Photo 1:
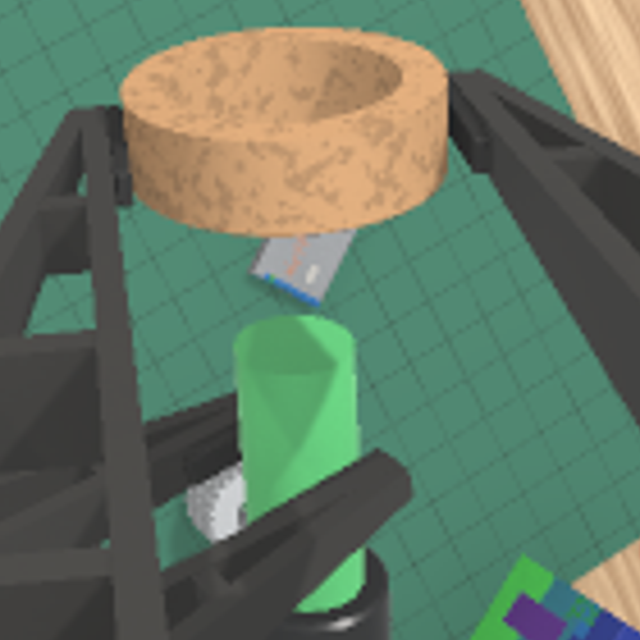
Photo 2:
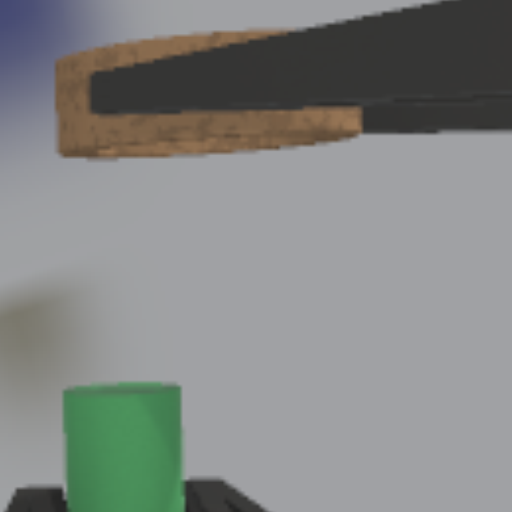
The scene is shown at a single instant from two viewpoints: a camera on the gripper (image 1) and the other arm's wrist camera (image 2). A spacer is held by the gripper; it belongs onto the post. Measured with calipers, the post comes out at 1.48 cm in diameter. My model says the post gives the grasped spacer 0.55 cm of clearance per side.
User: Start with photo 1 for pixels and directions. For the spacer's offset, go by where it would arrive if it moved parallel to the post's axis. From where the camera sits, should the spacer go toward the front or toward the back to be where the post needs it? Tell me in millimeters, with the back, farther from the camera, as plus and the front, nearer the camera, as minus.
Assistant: +11.8 mm
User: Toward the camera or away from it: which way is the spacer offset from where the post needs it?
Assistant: Toward
